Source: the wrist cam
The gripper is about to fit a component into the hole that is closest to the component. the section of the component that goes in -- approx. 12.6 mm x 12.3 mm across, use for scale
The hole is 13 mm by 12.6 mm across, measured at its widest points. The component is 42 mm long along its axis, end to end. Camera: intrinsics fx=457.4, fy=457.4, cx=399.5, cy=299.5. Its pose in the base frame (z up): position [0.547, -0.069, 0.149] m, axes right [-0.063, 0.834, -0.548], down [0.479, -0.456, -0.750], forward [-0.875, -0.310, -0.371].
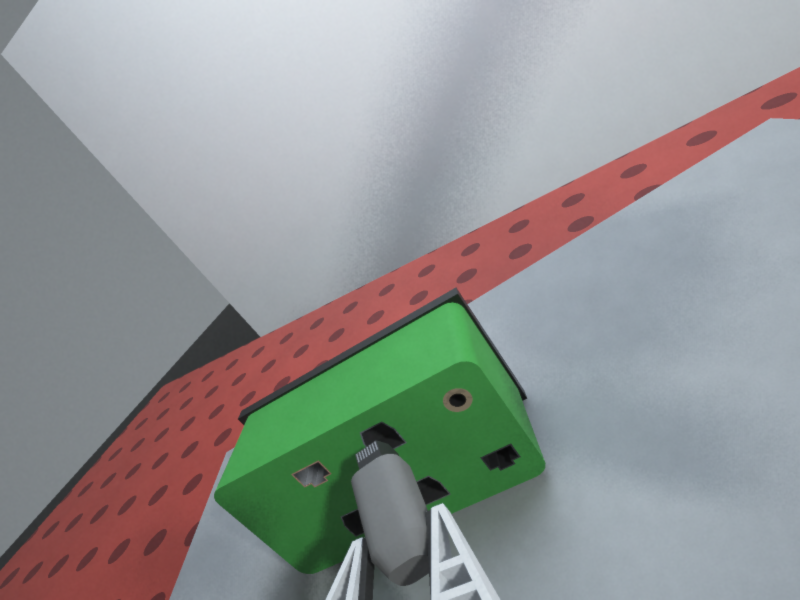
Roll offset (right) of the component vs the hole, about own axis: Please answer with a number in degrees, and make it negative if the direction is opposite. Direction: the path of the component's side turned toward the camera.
1
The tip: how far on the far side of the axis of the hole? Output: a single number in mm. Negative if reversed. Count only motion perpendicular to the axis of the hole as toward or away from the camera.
-1.7
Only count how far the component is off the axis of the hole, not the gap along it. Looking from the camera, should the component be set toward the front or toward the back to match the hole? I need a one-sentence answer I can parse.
It should be set toward the back.
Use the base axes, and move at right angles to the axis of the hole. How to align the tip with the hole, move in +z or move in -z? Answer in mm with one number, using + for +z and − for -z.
-2.5
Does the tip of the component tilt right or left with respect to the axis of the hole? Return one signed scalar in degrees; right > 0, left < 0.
-18
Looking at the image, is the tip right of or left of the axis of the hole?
Left
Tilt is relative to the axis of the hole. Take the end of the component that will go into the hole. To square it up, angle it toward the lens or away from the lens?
Away from the lens
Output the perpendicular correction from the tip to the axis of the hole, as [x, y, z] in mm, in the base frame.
[0.0, 0.6, -2.5]
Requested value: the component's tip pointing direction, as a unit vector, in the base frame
[-0.93, -0.27, 0.24]
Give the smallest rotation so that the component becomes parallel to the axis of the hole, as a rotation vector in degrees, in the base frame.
[1, -14, -12]
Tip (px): [374, 454]
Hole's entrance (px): [381, 438]
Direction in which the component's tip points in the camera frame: [-0.30, -0.50, 0.81]
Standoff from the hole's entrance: 9.8 mm
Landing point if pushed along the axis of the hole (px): [376, 435]
